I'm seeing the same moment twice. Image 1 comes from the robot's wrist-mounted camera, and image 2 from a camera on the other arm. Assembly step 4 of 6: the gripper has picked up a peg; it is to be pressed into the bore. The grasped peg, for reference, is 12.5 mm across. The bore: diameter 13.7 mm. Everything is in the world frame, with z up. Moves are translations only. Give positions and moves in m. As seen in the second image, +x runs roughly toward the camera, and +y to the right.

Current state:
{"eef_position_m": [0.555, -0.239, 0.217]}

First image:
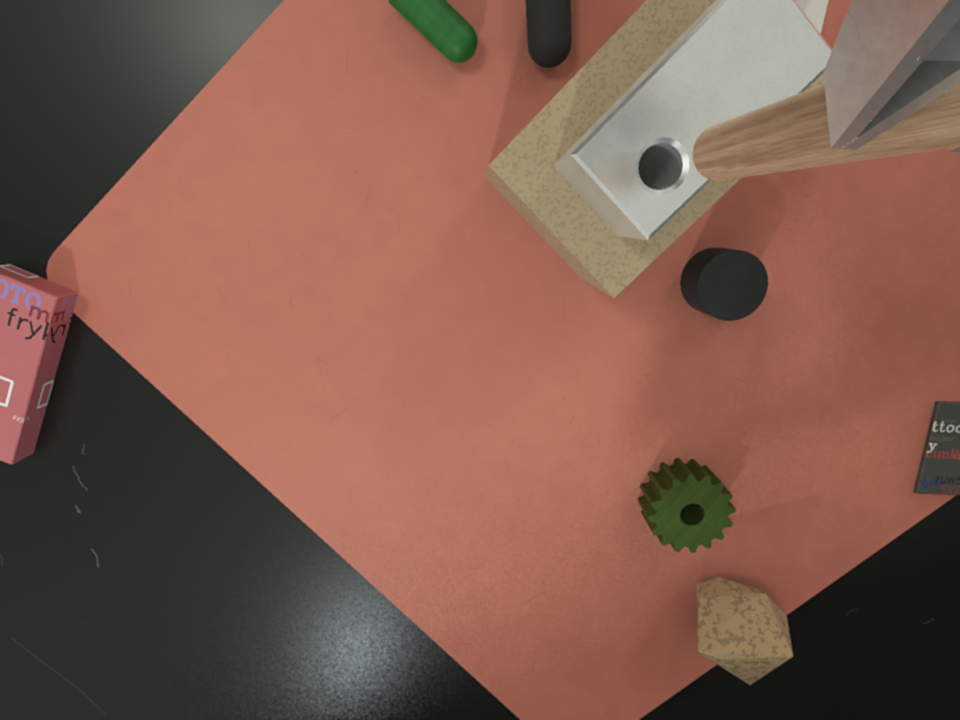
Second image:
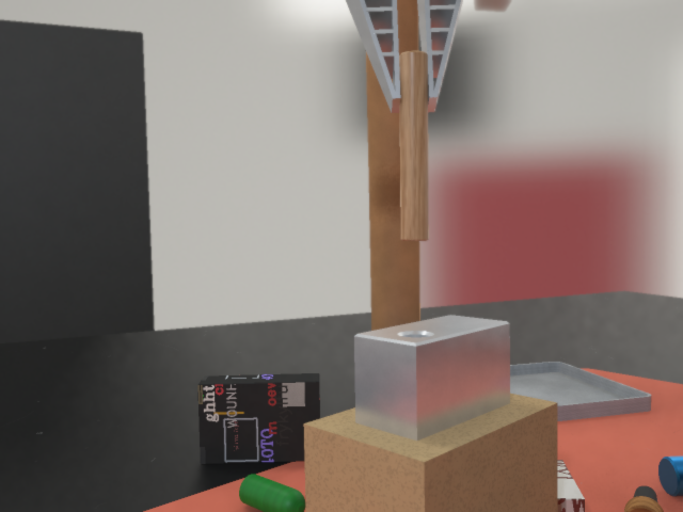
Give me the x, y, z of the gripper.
[0.555, -0.239, 0.217]
